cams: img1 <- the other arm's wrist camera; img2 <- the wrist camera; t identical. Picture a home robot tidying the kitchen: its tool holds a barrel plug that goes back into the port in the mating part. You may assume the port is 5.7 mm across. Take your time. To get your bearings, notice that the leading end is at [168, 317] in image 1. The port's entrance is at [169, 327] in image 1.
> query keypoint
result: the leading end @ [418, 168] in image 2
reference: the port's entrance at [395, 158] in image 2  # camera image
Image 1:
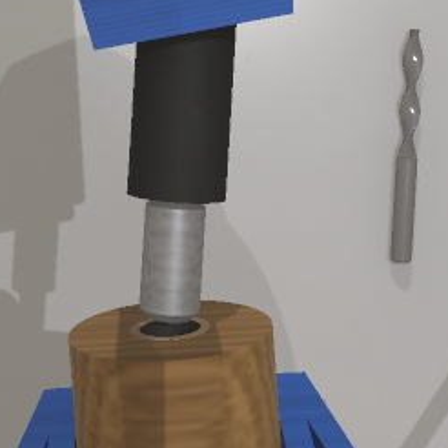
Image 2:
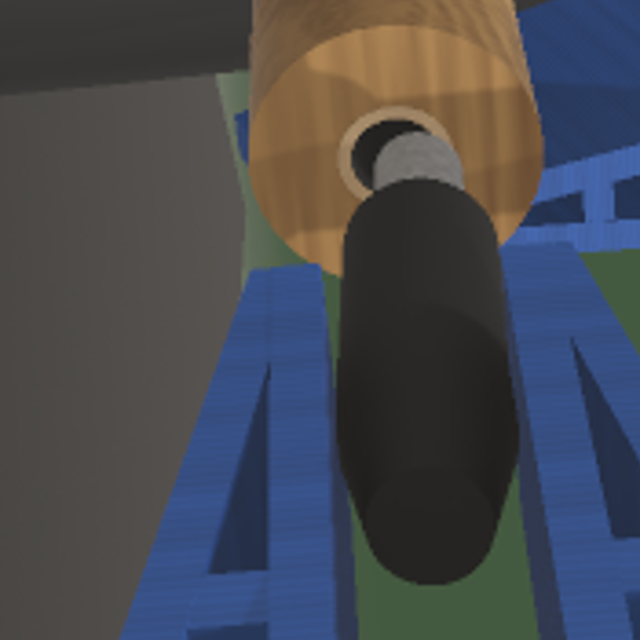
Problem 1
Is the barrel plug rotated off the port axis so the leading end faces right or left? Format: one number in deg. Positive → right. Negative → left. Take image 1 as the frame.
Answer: -7.9

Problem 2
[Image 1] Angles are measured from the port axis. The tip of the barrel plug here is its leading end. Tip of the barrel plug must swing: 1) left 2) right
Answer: 2

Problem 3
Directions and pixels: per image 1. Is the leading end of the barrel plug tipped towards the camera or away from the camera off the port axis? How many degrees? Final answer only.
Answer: 2.2° towards

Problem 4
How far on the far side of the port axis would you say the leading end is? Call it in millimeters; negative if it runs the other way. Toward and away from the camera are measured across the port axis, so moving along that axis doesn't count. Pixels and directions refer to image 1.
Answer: -1
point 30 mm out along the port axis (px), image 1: [145, 2]
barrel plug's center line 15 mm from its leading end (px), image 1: [178, 152]
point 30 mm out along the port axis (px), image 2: [428, 494]
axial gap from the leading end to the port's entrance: 1 mm
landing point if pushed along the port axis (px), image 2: [416, 156]
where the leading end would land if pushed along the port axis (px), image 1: [169, 332]

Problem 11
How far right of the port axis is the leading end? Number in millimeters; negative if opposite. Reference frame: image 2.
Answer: 1

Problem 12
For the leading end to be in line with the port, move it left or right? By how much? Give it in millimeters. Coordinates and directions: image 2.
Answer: 1 mm left
